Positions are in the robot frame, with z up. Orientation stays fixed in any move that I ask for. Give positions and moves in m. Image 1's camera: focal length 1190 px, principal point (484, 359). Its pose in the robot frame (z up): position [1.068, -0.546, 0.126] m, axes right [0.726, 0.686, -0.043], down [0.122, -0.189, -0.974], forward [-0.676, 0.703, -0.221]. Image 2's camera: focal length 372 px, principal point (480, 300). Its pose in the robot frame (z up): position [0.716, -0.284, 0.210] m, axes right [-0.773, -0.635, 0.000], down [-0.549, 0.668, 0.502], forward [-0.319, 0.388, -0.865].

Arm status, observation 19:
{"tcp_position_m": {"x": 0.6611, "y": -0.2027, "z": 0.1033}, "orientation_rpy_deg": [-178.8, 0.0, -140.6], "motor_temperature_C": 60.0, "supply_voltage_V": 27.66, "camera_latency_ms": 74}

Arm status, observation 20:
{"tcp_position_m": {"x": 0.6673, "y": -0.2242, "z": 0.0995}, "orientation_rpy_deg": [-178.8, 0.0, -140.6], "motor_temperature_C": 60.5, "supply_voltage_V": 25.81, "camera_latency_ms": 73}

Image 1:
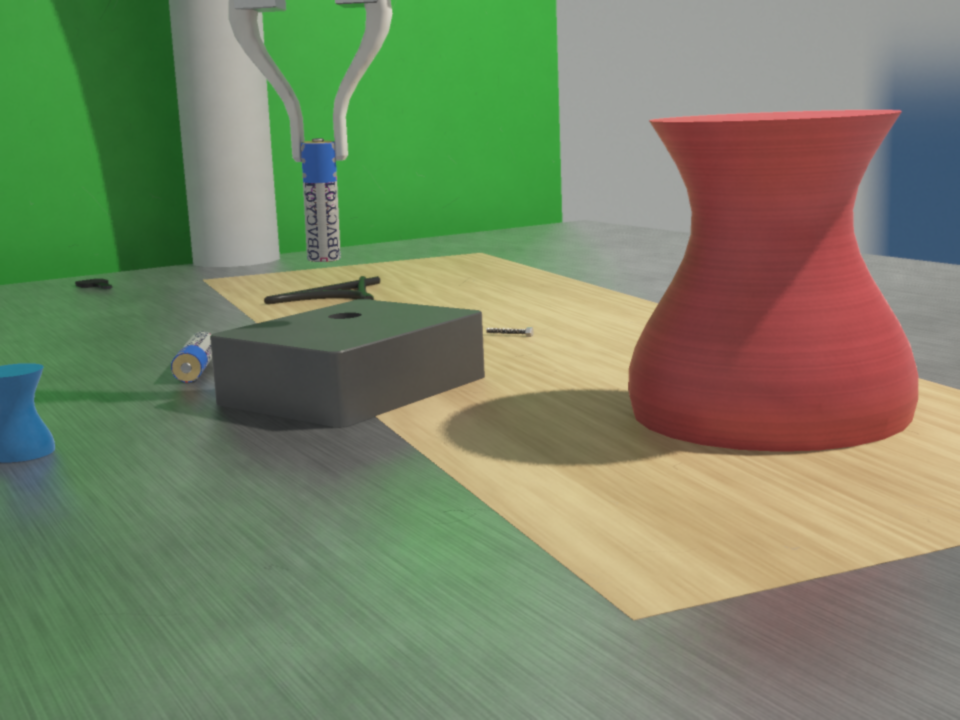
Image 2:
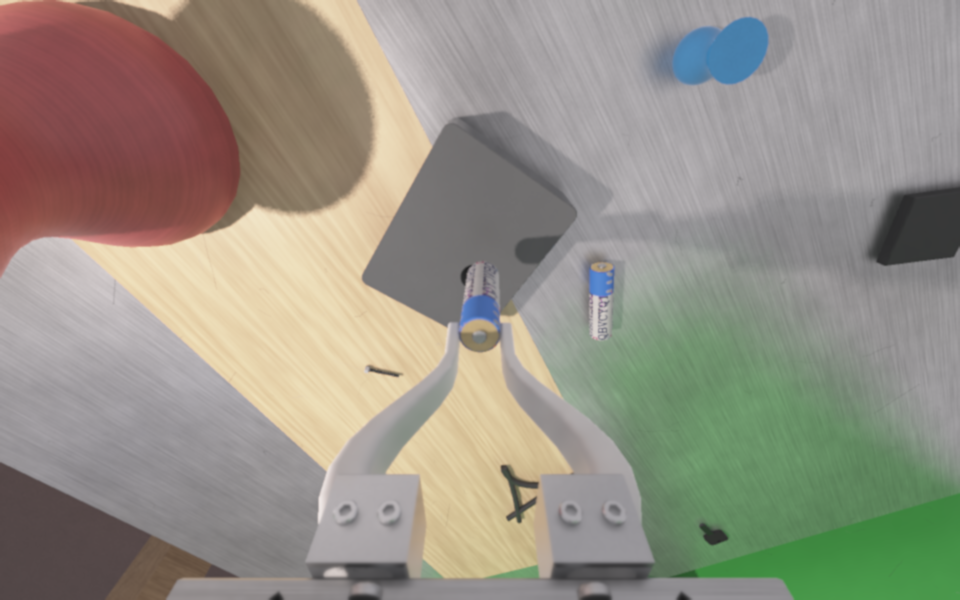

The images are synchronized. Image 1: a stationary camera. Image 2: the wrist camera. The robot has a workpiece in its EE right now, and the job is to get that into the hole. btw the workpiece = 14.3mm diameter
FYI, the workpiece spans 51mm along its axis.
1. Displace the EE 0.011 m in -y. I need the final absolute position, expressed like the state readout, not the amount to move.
{"x": 0.6673, "y": -0.2352, "z": 0.0995}
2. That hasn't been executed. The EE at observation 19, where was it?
{"x": 0.6611, "y": -0.2027, "z": 0.1033}
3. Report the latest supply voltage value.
25.81 V
